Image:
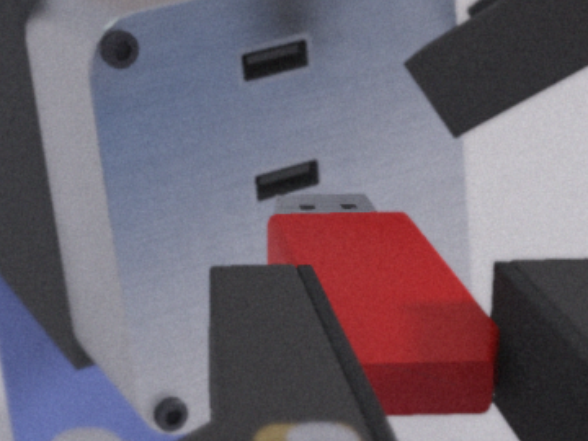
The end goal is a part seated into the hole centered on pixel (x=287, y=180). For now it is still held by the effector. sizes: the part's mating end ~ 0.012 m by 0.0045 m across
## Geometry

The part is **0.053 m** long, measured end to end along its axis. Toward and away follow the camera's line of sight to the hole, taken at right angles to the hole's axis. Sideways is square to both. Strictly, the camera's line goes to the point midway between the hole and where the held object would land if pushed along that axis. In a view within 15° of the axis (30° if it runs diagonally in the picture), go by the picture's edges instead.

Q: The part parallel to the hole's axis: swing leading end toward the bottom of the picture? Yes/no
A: Yes

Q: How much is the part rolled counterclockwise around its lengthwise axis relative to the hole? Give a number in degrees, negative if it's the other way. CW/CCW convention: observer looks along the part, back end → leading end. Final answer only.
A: -8

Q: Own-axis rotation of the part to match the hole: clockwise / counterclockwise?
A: Counterclockwise

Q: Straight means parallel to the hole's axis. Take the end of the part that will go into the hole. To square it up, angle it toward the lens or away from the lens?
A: Toward the lens

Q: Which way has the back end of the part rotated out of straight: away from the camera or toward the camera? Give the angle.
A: Toward the camera, 18°

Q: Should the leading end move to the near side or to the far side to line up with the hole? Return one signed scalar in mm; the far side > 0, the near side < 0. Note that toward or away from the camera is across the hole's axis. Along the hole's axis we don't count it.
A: 22.8
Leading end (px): (319, 210)
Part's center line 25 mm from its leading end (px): (359, 278)
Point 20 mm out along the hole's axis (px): (350, 216)
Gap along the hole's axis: 43.4 mm
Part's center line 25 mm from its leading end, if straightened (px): (433, 276)
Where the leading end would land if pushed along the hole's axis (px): (182, 129)
